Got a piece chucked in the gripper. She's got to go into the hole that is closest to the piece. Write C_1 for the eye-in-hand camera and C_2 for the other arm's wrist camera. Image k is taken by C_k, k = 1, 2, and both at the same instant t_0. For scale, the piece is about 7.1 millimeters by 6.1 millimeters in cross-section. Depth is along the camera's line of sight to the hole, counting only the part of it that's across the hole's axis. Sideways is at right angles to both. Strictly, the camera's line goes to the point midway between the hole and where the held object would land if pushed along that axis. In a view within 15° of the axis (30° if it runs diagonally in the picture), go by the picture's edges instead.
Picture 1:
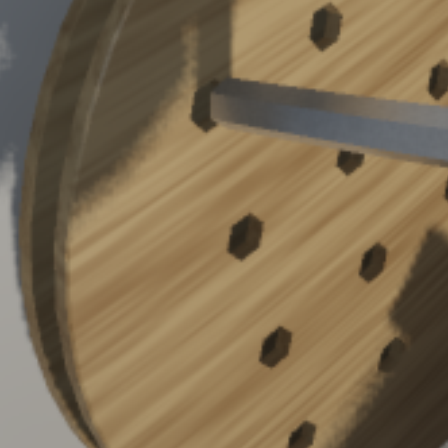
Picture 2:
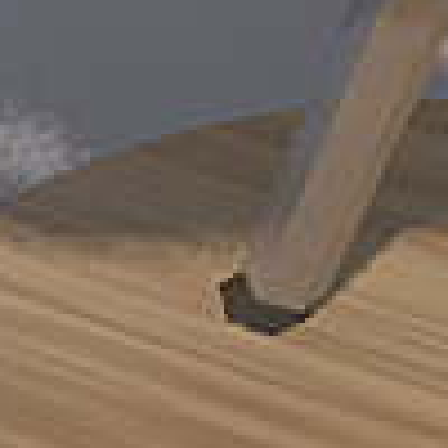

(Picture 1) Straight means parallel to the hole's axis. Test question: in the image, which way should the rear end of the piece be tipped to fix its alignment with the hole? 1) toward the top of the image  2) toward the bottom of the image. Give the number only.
2

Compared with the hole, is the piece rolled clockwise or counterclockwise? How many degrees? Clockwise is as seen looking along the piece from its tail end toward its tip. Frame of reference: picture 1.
Counterclockwise, 8°

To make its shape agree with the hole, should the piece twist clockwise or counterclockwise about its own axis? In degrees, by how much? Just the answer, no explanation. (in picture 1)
Clockwise, 8°

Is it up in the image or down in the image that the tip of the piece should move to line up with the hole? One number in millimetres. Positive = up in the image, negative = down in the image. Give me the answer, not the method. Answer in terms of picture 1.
-1.1
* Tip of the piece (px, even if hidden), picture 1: (224, 102)
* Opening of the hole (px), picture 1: (210, 105)
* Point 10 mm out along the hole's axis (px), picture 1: (262, 123)
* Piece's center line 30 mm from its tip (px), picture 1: (409, 132)
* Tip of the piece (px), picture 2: (281, 282)
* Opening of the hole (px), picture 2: (263, 300)
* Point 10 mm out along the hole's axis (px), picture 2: (289, 213)
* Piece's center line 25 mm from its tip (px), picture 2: (390, 36)
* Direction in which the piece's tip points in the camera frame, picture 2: [-0.15, 0.59, 0.79]
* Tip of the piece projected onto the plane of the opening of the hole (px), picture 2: (276, 299)
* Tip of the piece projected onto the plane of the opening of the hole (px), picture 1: (214, 99)

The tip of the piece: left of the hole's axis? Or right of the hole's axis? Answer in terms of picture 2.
Right

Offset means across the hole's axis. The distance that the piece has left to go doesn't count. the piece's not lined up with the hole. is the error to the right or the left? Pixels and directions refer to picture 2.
to the right
